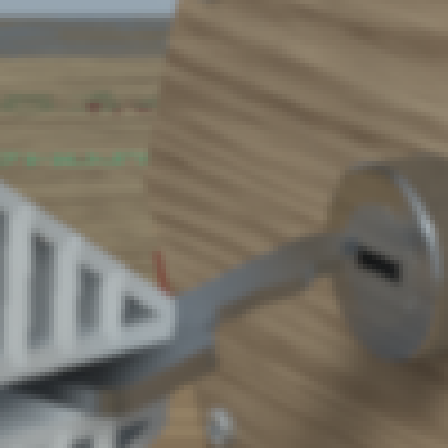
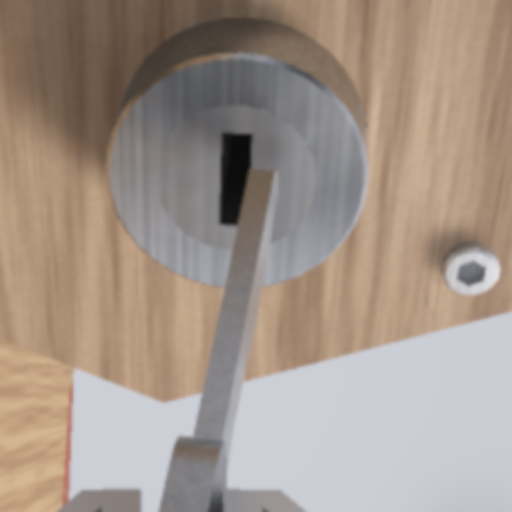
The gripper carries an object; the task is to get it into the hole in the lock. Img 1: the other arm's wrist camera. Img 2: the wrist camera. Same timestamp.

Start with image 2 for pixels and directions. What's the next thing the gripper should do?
Swing the object's tail end 4.3° right and 17.9° towards the camera, pivoting on its tip. Move the object 3 mm left and 2 mm away from the camera. Then push it straight in.
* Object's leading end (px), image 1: (348, 241)
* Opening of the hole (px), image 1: (379, 264)
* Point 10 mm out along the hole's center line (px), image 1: (307, 278)
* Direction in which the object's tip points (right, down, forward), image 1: [0.53, -0.39, 0.75]
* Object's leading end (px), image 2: (266, 181)
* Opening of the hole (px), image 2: (235, 180)
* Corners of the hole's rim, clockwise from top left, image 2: (221, 132), (252, 133), (248, 226), (218, 224)
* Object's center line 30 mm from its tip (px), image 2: (209, 467)
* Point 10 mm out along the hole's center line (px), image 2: (228, 234)
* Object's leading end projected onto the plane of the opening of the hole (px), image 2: (267, 165)
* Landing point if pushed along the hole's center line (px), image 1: (371, 237)
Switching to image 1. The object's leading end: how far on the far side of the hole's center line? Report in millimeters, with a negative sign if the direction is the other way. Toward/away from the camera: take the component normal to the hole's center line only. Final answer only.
+1
